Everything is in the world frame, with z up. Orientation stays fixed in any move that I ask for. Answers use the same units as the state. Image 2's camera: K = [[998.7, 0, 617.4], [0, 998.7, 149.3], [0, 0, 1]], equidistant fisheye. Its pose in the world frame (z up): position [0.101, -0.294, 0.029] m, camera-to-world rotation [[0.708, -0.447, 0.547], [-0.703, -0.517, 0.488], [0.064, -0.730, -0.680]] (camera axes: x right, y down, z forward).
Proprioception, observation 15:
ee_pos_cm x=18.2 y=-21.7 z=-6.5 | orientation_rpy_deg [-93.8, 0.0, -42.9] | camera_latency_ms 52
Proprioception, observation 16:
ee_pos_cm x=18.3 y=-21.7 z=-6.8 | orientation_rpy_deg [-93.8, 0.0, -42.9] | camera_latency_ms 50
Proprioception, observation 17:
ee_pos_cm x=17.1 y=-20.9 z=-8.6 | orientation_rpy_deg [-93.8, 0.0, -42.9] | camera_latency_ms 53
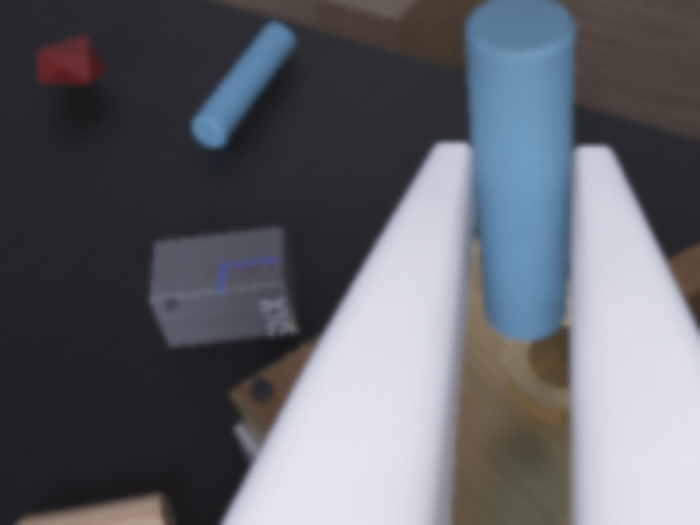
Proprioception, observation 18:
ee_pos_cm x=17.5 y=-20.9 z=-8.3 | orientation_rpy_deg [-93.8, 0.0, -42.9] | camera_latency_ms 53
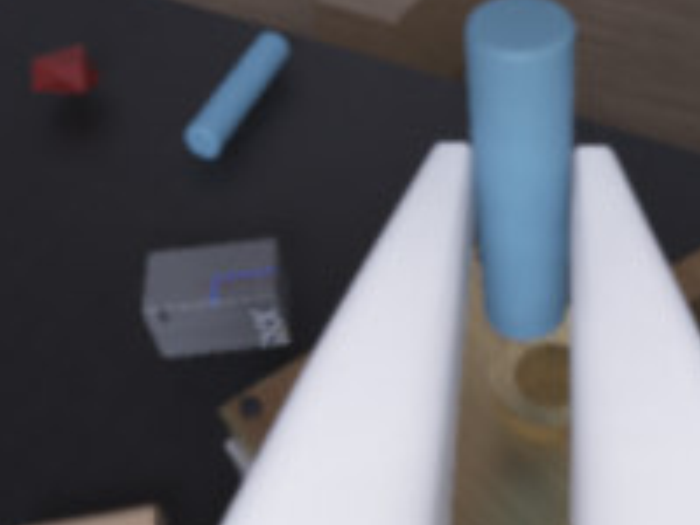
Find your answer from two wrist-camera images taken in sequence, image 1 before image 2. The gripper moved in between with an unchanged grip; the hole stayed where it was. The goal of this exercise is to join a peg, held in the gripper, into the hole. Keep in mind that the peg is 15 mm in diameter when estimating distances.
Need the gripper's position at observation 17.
x=17.1 y=-20.9 z=-8.6
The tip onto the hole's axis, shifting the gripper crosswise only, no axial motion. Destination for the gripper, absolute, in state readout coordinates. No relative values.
x=17.9 y=-21.2 z=-8.3
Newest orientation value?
[-93.8, 0.0, -42.9]
